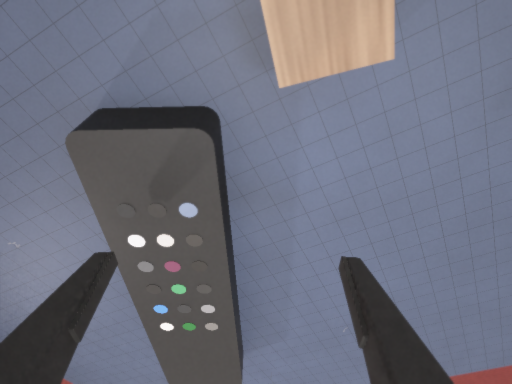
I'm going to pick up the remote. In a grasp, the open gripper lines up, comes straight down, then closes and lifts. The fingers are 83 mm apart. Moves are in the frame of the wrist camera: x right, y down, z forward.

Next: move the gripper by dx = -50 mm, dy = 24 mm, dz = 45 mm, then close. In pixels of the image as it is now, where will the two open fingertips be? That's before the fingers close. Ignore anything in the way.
(58, 285) and (218, 288)

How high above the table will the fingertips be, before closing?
11 mm

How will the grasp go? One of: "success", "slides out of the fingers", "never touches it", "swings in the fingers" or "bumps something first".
bumps something first

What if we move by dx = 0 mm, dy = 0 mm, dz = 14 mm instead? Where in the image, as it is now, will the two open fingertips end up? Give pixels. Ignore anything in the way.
(131, 250) and (330, 254)
